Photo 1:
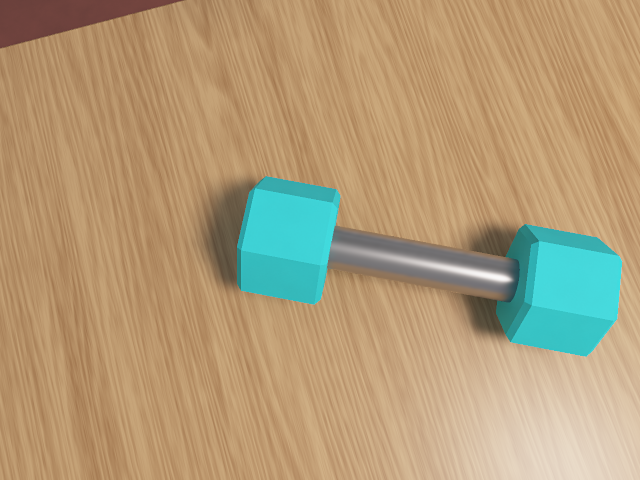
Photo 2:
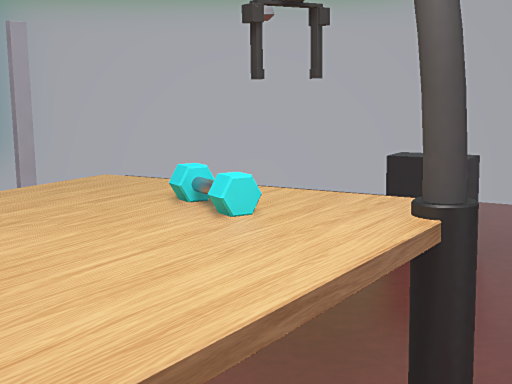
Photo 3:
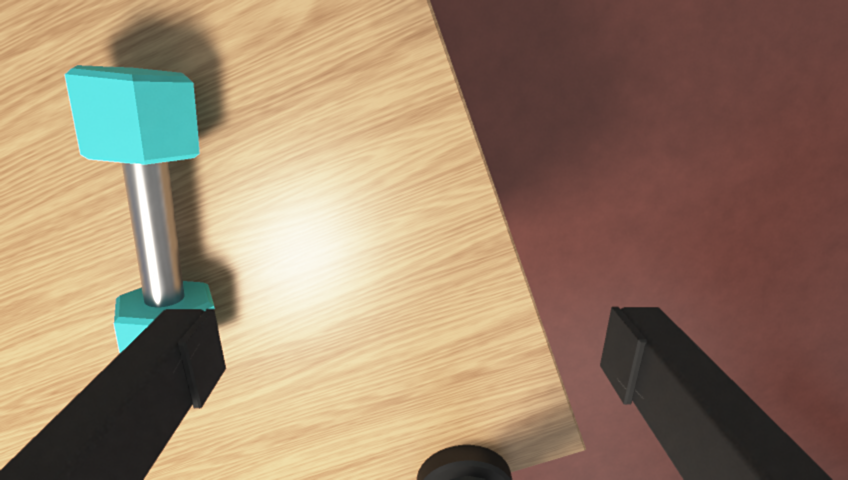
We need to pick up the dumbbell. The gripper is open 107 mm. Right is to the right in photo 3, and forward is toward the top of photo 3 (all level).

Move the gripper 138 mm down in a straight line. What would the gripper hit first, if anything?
Nothing
